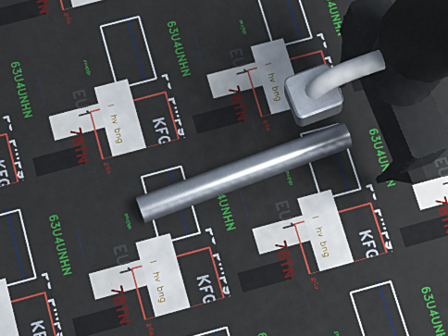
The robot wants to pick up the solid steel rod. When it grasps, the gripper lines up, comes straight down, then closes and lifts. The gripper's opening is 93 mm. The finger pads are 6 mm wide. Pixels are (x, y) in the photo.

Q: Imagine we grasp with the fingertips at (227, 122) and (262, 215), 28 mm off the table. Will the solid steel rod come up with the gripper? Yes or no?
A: No
